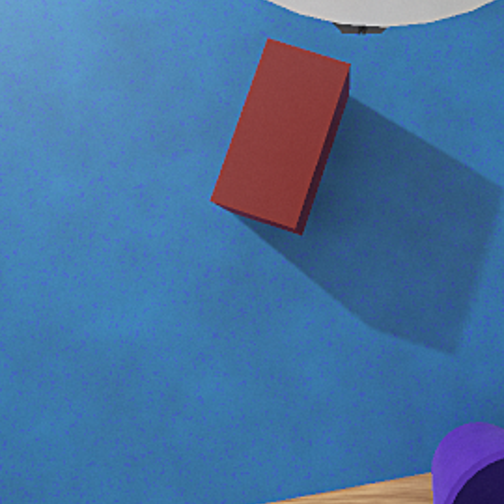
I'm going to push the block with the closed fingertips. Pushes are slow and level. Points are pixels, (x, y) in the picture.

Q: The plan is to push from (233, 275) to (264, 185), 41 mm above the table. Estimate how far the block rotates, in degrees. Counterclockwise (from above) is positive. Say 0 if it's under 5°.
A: 0
